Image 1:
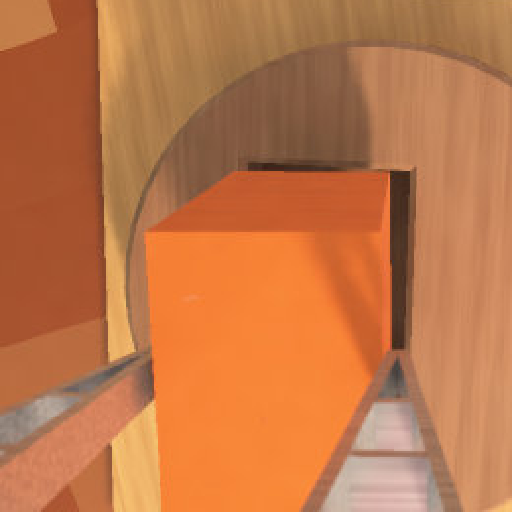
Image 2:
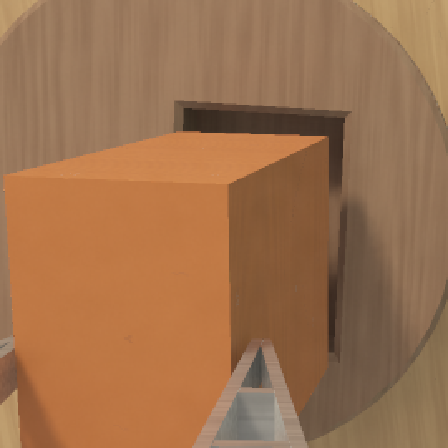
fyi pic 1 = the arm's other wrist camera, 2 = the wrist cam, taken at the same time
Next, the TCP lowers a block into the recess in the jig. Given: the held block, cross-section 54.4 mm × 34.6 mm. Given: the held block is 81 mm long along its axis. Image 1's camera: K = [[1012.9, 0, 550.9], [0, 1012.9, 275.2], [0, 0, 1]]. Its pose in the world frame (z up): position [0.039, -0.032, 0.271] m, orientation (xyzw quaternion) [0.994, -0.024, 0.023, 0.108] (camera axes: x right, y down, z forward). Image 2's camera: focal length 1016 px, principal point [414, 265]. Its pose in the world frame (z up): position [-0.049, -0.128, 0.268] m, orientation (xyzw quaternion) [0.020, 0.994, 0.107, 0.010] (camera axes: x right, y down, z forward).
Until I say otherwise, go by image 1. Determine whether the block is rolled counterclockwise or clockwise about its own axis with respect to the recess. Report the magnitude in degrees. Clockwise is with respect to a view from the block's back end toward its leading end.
counterclockwise, 2°

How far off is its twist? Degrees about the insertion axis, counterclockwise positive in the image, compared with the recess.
+2

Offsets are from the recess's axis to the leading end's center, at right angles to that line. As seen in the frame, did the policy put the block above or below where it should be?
Above

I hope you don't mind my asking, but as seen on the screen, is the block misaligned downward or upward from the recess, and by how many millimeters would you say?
Upward, 2.1 mm

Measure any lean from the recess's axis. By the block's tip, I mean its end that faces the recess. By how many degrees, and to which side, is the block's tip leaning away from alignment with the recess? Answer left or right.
5 degrees, left

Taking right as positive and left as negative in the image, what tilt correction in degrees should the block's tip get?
5°

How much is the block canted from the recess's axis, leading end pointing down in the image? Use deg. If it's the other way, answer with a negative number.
0

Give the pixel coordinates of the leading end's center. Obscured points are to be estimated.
[315, 288]

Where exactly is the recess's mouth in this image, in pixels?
[326, 286]

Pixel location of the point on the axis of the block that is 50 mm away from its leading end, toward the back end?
[292, 348]

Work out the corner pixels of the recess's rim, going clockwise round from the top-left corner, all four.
[246, 163], [409, 172], [401, 403], [246, 396]

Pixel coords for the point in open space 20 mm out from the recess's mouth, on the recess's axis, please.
[311, 306]

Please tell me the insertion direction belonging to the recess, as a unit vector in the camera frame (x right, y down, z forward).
[-0.05, -0.21, 0.98]

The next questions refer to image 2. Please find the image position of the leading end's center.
[254, 251]

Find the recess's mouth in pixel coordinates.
[259, 234]

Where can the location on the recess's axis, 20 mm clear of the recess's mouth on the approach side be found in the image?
[244, 251]

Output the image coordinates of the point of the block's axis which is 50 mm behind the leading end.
[184, 305]

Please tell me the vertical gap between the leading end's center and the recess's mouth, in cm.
1.07 cm

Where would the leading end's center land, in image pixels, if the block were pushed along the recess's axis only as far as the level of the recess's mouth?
[261, 243]

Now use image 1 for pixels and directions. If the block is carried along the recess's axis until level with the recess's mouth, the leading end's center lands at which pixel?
[323, 278]
